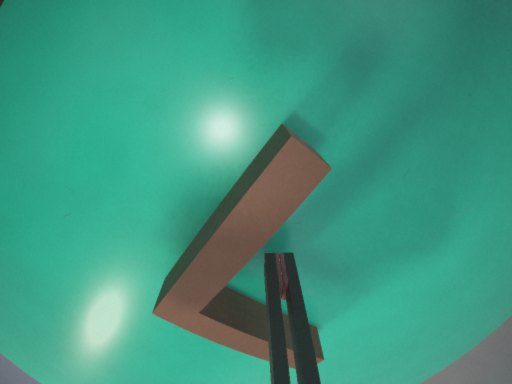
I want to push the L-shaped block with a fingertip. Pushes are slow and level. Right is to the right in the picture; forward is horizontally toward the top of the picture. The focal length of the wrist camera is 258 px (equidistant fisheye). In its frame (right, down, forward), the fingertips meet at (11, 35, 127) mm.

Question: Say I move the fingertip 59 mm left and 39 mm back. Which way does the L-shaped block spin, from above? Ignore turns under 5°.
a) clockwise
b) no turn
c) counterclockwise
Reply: b

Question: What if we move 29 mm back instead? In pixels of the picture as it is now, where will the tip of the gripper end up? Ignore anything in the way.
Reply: (275, 300)

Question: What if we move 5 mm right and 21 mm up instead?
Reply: (292, 291)

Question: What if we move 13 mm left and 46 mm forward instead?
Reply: (252, 176)
